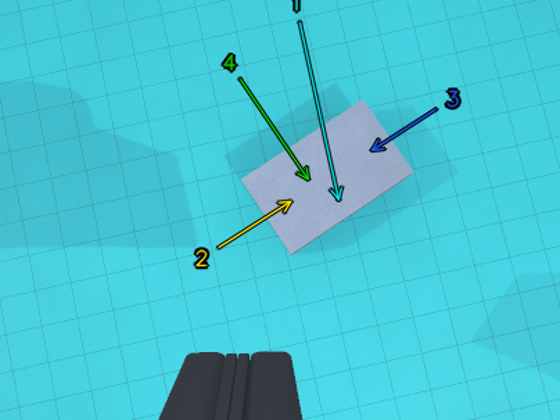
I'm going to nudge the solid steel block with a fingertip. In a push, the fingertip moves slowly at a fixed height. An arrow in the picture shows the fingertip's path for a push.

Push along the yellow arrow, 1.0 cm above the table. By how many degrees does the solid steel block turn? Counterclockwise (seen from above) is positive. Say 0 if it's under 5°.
0
